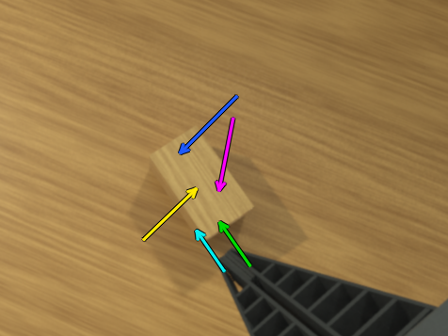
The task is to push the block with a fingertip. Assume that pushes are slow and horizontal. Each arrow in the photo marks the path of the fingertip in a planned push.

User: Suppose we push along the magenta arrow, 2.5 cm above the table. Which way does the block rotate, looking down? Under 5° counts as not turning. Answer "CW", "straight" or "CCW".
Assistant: CW
